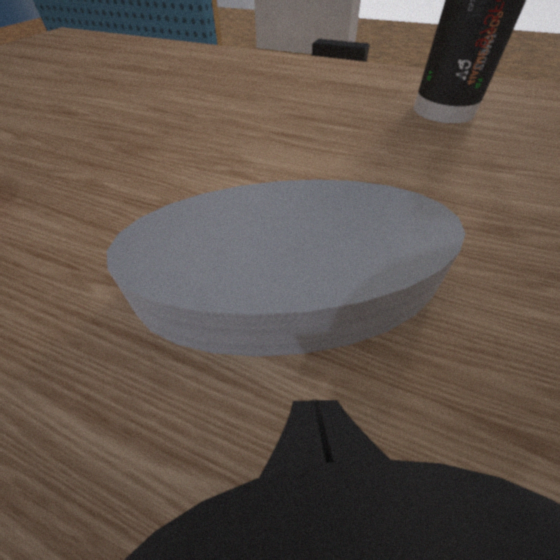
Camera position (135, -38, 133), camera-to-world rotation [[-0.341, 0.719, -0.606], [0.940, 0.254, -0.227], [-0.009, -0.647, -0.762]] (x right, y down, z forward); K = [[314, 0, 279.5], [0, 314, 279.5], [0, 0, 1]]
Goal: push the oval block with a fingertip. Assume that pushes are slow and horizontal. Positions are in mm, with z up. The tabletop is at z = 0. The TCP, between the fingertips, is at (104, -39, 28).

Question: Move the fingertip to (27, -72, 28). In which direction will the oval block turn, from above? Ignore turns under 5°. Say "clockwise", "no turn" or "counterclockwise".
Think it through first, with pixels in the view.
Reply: The push goes from (314, 424) to (291, 242).
In the view, it goes mostly up.
The center of mass is at (289, 259). Projected to the push's height, it's at (290, 243).
The push's line passes through the center of mass.
Pushing up, through the center of mass, slides it with almost no turn.
Answer: no turn

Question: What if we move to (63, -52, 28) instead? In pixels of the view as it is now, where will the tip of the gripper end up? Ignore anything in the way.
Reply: (310, 312)
